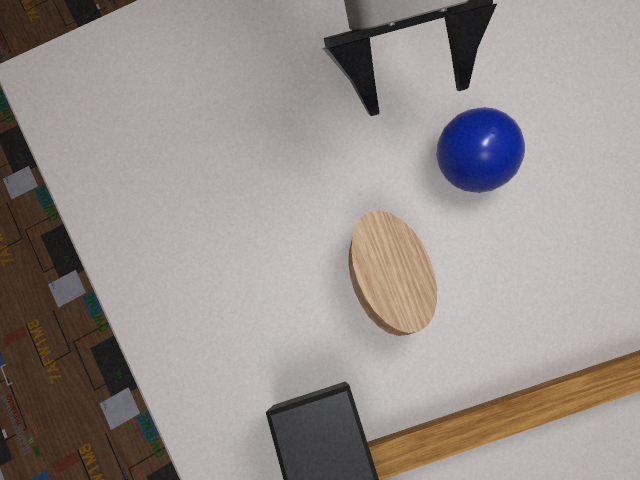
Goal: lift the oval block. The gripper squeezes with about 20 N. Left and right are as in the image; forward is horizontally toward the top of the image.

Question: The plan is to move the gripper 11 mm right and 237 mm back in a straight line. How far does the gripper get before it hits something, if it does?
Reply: All the way
